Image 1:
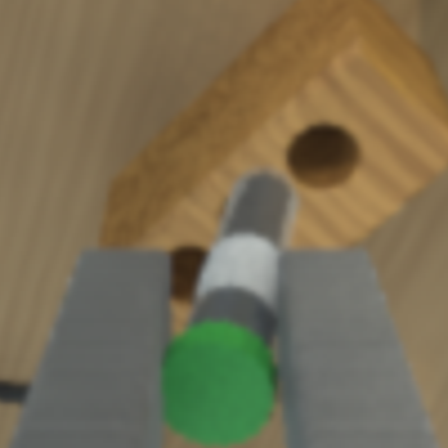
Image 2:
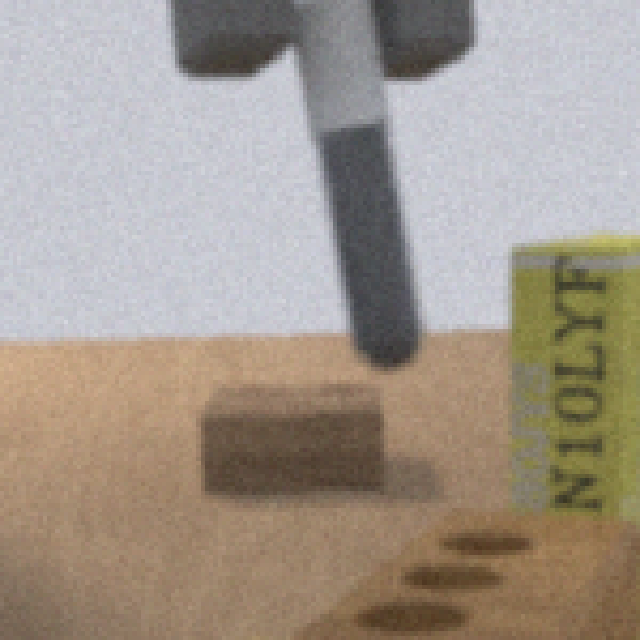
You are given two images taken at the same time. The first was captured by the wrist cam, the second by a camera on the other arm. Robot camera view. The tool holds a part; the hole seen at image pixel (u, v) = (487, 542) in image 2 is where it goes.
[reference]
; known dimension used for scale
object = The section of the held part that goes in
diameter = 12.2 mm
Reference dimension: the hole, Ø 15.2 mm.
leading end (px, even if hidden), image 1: (266, 190)
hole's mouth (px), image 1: (323, 158)
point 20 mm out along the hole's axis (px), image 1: (331, 203)
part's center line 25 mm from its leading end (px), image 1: (253, 242)
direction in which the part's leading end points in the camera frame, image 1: [0.12, -0.44, 0.89]
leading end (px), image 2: (394, 372)
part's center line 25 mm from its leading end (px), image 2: (365, 209)
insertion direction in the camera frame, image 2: [0.01, 0.97, 0.23]
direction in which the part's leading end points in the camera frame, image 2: [0.18, 0.97, 0.17]
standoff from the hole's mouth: 27.1 mm
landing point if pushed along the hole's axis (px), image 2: (396, 542)
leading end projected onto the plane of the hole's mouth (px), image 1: (262, 129)

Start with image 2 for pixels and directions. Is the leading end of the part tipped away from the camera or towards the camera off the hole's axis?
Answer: towards

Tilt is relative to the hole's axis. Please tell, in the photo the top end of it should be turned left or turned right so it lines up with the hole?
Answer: right

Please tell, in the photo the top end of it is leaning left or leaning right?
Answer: left

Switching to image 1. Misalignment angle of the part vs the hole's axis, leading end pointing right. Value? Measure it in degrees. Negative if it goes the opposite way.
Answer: 6

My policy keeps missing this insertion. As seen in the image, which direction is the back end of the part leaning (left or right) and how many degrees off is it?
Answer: Left, 6 degrees

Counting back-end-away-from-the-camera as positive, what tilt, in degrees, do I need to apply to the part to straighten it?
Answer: 8 degrees

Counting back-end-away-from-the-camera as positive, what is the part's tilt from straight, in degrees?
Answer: -8 degrees

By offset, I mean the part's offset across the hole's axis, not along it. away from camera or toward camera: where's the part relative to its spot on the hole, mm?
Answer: toward camera, 8.4 mm

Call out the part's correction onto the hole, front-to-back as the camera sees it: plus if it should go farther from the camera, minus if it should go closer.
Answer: +8.4 mm
